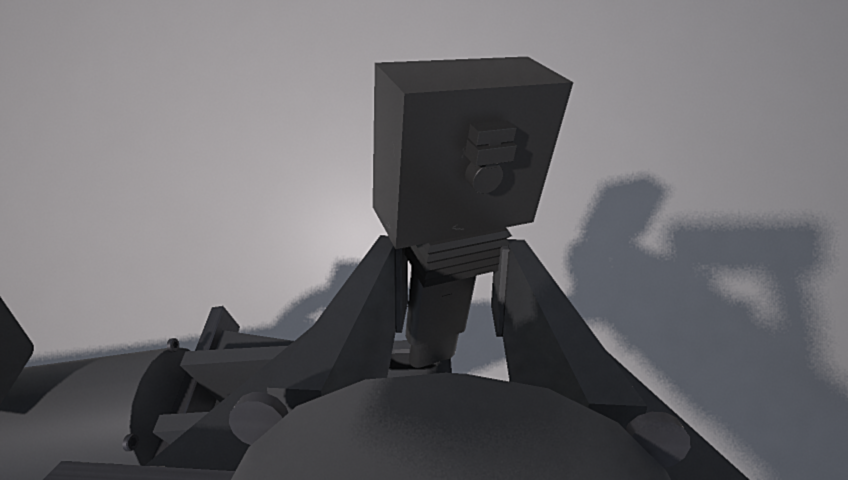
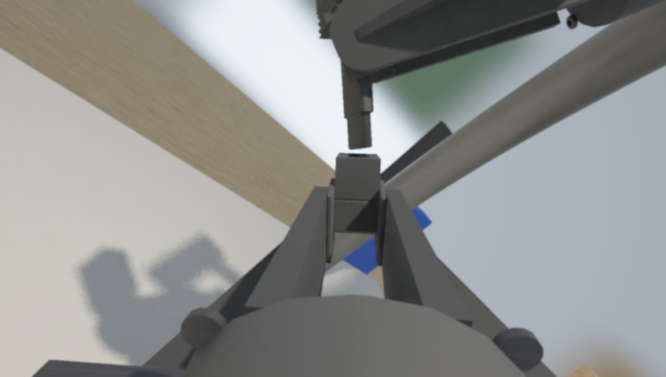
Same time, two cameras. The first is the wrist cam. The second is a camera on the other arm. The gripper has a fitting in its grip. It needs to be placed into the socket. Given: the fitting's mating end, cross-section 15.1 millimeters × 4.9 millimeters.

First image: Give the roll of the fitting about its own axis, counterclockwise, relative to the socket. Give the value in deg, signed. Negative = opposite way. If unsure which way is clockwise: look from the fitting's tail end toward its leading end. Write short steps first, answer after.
Across its leading end, its midline runs from [410, 363] to [452, 350]
Matched to the socket, that would run from [408, 356] to [455, 357]
So it's rolled about 21° counterclockwise
Final answer: 21
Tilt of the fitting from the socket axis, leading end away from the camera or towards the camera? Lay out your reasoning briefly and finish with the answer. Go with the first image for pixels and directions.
If it were straight, the fitting would be seen about 32° from end-on
It's seen about 38° from end-on
Its tail end leans 38 - 32 = 6° away from the camera, so its leading end points towards the camera
Final answer: Towards
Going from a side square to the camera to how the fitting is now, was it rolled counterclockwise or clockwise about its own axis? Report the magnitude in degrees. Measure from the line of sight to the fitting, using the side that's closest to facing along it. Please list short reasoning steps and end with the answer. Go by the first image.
Across its leading end, its midline runs from [410, 363] to [452, 350]
Square to the camera, that would run from [409, 353] to [455, 360]
So it's rolled about 30° counterclockwise
Final answer: 30 degrees counterclockwise
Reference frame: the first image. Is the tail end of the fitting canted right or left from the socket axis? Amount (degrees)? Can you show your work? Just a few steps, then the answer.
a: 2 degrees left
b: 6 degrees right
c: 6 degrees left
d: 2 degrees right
Leading end at [432, 356]
50 mm back along its center line: [451, 224]
If it were straight, that would be at [431, 238]
The difference has a component of 21.4 px right
At about 4.31 px/mm, that's 21.4 / 4.31 = 5.0 mm
Its tail end leans asin(5.0 / 50) = 6° that way, so its leading end points left
Final answer: b
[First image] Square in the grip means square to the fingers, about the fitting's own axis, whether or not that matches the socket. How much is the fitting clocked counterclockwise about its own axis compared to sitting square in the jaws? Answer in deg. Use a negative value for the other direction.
26
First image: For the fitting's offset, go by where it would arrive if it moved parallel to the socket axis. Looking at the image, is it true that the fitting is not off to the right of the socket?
No
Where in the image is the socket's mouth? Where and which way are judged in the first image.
[411, 359]
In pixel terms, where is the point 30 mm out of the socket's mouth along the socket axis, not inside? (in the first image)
[408, 297]
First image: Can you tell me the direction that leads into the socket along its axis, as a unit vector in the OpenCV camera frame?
[0.01, 0.72, 0.69]
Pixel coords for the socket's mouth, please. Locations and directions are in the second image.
[358, 155]
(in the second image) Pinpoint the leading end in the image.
[359, 148]
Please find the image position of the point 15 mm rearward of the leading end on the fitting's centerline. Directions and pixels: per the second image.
[357, 105]
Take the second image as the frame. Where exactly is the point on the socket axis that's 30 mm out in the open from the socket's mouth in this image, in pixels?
[362, 62]
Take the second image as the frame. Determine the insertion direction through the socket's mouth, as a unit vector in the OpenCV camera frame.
[-0.03, 0.99, 0.17]
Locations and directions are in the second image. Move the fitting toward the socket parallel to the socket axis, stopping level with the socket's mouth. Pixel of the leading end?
[359, 154]
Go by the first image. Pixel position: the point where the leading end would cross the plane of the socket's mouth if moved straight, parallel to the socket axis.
[432, 360]
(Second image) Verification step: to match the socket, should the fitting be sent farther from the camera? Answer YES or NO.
NO
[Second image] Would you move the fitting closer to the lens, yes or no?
Yes
